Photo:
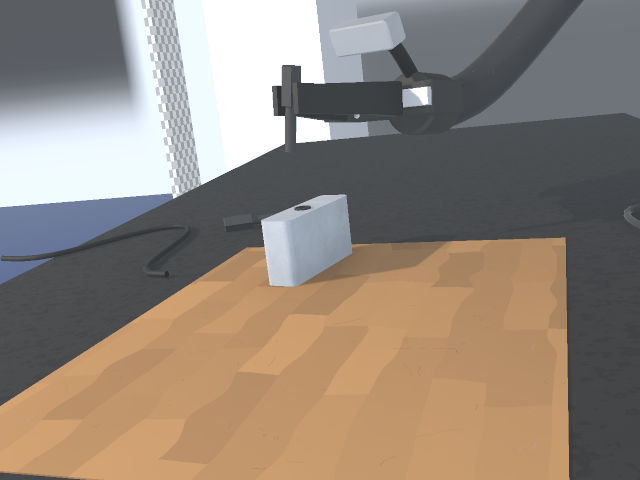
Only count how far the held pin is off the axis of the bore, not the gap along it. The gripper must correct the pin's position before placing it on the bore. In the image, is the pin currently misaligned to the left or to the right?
To the left

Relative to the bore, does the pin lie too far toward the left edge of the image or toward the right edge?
It lies too far toward the left edge.

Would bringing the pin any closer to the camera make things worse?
No

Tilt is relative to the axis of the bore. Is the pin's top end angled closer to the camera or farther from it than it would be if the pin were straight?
It's angled closer to the camera.

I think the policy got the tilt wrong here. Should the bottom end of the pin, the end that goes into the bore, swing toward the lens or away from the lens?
toward

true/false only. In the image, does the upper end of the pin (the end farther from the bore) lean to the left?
false

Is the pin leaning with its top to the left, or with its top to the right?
Top to the right
